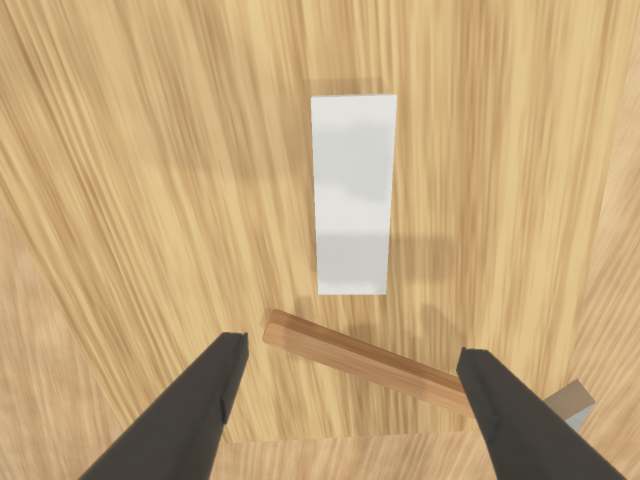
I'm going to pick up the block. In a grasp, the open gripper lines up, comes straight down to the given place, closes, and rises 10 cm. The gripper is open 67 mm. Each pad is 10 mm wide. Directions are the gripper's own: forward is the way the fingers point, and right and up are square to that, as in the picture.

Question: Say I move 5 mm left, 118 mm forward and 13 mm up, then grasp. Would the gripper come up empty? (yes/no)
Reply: no

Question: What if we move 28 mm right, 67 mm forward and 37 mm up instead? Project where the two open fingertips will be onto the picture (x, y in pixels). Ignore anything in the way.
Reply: [340, 182] and [491, 191]

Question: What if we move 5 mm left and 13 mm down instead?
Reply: [234, 373] and [434, 387]

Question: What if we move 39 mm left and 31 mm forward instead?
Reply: [169, 285] and [335, 296]

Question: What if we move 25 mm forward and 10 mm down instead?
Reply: [264, 322] and [433, 333]
